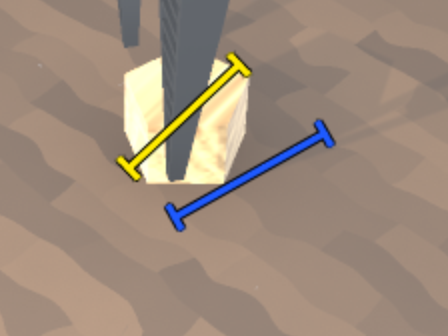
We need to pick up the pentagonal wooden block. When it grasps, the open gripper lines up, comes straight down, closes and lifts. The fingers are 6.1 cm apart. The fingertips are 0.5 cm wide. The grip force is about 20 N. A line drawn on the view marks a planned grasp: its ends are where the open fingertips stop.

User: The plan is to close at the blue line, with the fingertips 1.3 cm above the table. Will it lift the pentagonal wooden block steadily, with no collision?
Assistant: No.
